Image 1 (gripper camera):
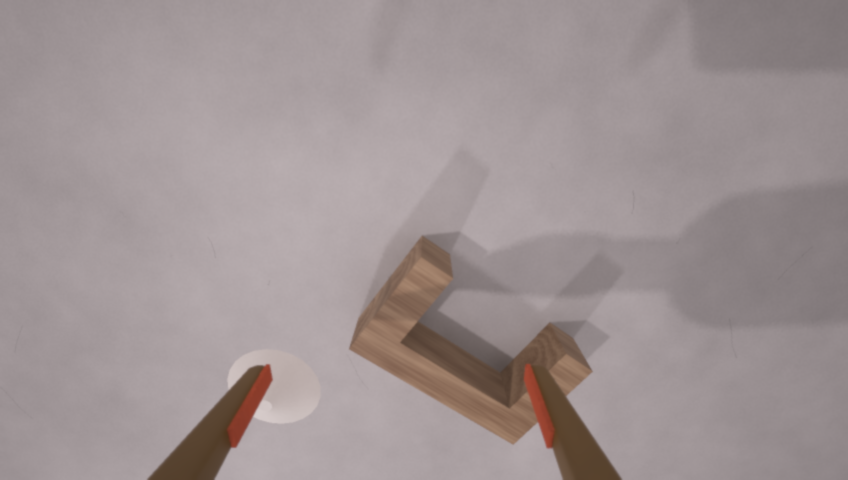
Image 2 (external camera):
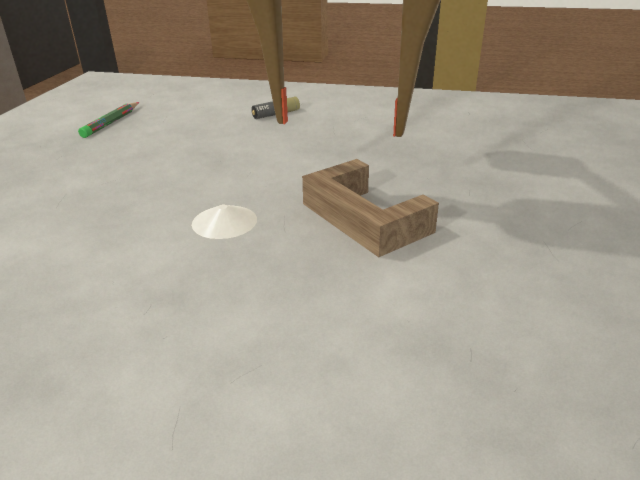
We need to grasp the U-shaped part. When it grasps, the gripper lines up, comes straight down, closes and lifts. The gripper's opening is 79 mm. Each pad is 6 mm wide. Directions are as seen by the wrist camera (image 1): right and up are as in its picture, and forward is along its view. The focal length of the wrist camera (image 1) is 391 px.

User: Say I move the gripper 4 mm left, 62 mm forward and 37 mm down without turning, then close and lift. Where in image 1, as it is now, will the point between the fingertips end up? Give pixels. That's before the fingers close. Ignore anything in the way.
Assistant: [398, 405]

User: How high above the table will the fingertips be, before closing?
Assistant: 11 mm

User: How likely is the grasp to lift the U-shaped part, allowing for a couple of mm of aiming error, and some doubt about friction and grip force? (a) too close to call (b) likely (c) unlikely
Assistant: c

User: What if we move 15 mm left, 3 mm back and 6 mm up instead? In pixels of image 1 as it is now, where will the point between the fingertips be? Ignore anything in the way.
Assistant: [348, 356]
